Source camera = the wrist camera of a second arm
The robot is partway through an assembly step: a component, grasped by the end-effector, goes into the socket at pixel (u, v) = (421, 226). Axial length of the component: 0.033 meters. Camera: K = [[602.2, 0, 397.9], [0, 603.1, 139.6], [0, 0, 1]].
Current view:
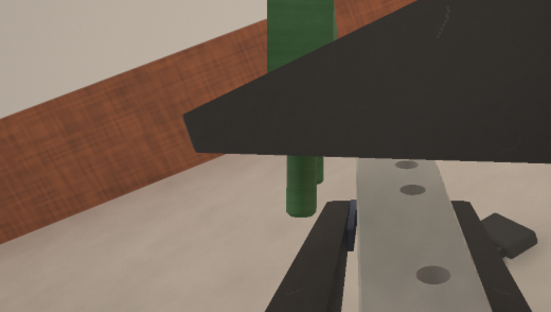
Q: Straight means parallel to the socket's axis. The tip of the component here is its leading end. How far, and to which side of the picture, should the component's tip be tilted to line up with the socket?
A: 2° to the right
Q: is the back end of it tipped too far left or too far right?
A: right
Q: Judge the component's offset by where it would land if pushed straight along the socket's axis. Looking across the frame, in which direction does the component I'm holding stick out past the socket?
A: To the left.
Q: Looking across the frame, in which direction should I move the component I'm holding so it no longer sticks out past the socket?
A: To the right.
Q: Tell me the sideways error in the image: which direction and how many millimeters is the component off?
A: Left, 20.6 mm
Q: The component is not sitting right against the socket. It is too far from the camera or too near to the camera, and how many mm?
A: Too far from the camera, by 4.1 mm.
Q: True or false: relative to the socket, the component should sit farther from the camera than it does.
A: False
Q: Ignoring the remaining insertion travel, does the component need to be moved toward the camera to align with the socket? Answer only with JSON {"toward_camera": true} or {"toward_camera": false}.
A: {"toward_camera": true}
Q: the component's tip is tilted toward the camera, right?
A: yes
